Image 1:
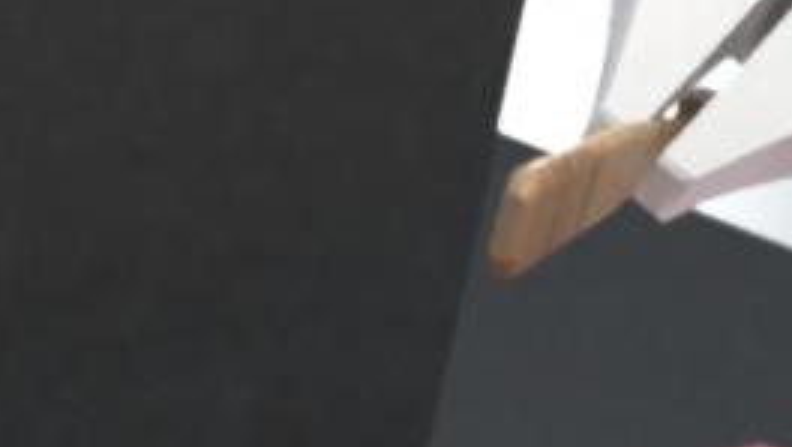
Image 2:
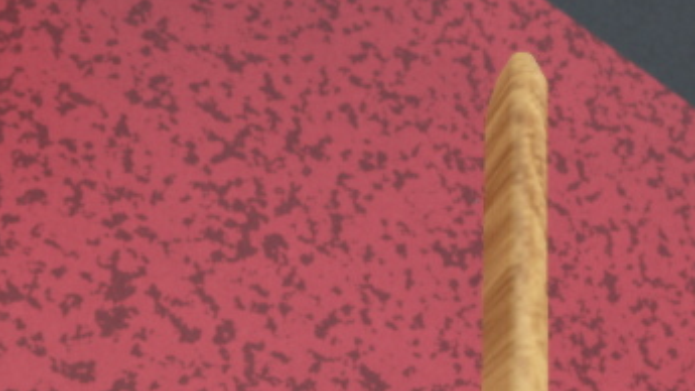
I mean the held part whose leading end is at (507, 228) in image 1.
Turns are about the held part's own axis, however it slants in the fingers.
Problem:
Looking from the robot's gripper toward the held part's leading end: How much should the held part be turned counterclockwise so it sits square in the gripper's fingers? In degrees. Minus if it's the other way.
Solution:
20
